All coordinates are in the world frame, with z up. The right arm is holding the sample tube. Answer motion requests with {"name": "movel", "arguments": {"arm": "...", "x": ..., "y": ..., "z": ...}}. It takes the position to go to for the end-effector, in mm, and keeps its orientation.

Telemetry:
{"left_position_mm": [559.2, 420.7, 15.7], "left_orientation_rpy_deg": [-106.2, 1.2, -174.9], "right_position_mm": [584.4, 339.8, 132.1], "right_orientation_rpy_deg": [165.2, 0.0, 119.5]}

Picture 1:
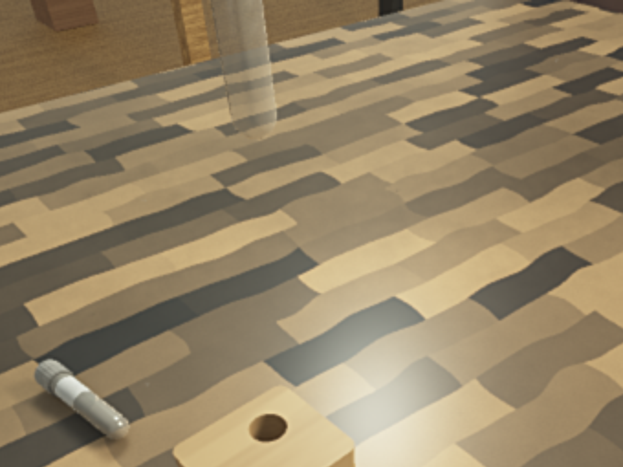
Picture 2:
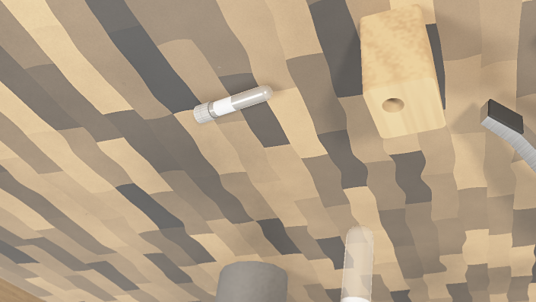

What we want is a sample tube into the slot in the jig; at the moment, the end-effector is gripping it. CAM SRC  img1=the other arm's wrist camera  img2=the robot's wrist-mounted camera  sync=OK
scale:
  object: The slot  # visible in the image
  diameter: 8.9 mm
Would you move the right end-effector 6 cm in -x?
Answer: {"name": "movel", "arguments": {"arm": "right", "x": 524.4, "y": 339.8, "z": 132.1}}
